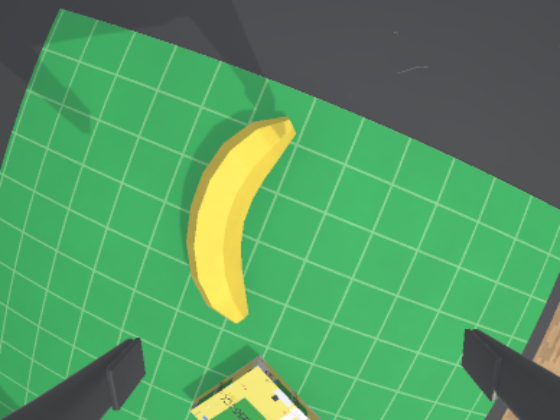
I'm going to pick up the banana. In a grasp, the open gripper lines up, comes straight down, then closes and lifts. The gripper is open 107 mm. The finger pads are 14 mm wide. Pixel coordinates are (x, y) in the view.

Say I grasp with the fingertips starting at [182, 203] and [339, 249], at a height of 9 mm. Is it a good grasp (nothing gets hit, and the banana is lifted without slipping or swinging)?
Yes.
